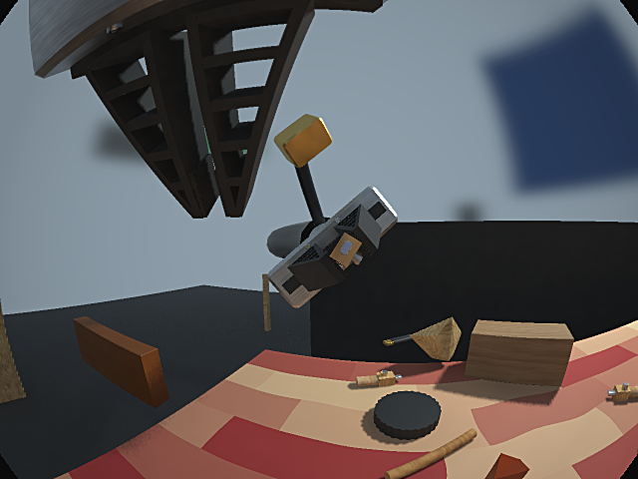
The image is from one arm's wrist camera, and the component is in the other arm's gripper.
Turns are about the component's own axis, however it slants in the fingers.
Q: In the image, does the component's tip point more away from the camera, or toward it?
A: Toward
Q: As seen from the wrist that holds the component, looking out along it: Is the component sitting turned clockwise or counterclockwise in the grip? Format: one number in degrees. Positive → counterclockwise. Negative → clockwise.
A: -16.6
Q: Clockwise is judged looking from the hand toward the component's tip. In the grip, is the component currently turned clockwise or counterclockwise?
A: Clockwise
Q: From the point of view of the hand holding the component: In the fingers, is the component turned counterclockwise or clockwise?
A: Clockwise
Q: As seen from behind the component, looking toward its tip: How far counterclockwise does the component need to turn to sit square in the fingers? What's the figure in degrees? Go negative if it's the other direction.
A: +16.6
